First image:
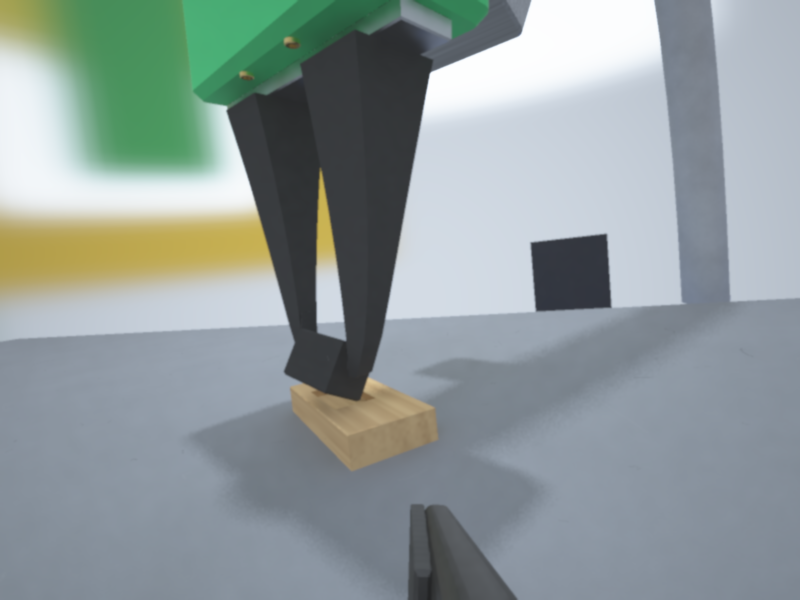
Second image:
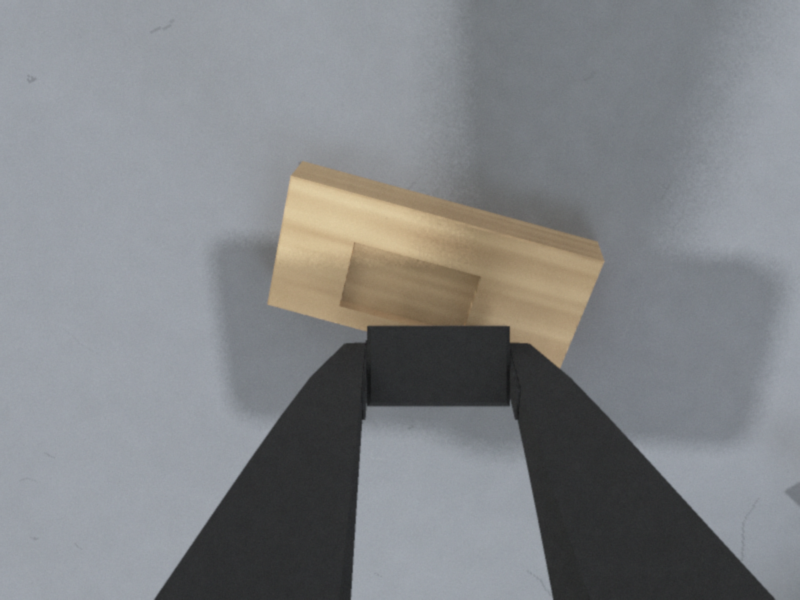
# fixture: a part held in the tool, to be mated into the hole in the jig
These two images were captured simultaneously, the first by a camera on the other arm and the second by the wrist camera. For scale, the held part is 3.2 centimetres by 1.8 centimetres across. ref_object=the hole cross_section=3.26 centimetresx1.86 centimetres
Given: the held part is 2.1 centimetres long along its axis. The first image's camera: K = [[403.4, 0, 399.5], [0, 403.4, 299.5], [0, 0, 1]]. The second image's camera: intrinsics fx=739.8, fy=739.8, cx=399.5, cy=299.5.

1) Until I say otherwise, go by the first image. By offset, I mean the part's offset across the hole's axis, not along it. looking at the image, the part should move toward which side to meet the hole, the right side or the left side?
the right side
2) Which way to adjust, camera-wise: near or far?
Far.
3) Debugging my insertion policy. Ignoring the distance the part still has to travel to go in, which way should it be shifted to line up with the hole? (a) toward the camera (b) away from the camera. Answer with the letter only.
b
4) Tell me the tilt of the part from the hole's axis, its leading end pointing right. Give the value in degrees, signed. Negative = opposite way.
-27
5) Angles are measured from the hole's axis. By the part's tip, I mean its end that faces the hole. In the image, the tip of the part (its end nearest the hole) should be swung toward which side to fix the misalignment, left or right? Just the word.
right
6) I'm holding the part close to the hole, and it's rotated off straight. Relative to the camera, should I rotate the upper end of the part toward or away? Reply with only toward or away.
toward
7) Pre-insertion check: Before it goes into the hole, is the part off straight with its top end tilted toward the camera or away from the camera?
Its top end is tilted 11° away from the camera.
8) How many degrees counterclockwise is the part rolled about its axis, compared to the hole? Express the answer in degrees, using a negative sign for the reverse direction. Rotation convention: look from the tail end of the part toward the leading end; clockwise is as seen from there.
+15
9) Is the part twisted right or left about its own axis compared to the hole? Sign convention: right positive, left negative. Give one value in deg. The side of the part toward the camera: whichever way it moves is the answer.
+15
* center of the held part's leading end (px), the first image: (319, 387)
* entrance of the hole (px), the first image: (341, 394)
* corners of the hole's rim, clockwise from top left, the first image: (310, 391), (347, 382), (375, 398), (334, 409)
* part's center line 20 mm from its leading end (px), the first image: (336, 341)
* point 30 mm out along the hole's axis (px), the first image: (333, 329)
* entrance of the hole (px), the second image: (408, 291)
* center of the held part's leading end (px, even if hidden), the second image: (434, 361)
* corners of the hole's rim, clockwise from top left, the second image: (354, 242), (481, 276), (460, 339), (339, 306)
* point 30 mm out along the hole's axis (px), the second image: (395, 352)
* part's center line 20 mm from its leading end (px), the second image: (438, 366)
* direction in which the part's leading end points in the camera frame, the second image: [0.00, 0.03, 1.00]
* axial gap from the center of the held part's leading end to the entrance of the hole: 8.7 mm
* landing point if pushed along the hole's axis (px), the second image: (436, 343)
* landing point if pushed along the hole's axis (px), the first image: (322, 408)
